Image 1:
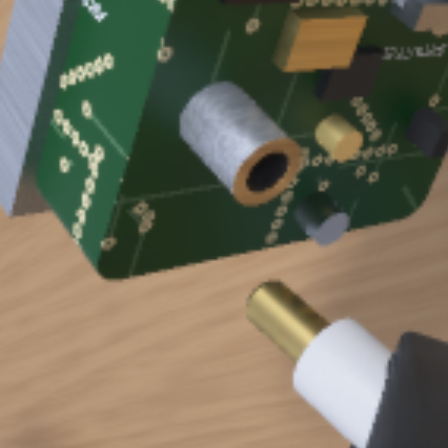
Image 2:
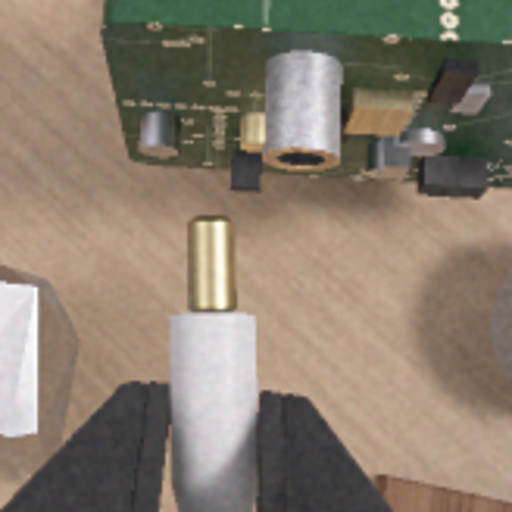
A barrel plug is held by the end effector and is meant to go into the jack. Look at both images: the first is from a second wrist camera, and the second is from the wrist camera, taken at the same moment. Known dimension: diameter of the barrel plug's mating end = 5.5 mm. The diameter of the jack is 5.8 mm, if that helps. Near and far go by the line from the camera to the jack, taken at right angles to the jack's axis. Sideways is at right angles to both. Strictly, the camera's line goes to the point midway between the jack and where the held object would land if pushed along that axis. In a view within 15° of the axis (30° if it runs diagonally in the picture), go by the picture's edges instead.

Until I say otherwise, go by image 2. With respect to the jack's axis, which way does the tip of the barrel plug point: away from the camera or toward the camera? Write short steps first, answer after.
If it were straight, the barrel plug would be seen about 76° from end-on
It's seen about 81° from end-on
Its tail end leans 81 - 76 = 5° away from the camera, so its tip points toward the camera
=> Toward
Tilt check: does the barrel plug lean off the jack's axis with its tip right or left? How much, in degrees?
4° left
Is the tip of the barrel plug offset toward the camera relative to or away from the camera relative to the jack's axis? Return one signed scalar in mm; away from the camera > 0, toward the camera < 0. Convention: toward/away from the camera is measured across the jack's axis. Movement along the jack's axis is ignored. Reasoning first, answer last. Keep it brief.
Image 2: tip at [210, 217], jack at [301, 159]
Image 1: tip at [260, 296], jack at [267, 172]
Let g be the gap along the axis, d the offset away from image 2's camera, and s the offset to the right in image 2
s ≈ -10.2 mm
In image 2 it looks 7.1 mm out along the axis: 0.96 g + 0.29 d + 0.01 s = 7.1
In image 1 it looks -10.0 mm across the axis (right is positive): 0.68 d + 0.74 s = -10.0
Solving: g = 8.6 mm, d = -3.6 mm
=> -3.6
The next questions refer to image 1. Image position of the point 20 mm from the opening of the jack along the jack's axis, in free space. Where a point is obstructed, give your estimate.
[375, 286]
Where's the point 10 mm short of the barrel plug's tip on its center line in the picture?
[320, 350]
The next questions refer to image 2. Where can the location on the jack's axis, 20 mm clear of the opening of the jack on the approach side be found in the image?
[295, 329]
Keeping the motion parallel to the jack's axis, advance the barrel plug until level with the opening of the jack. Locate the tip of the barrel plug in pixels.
[215, 144]
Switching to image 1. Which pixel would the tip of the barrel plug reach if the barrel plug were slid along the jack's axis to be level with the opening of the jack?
[218, 247]
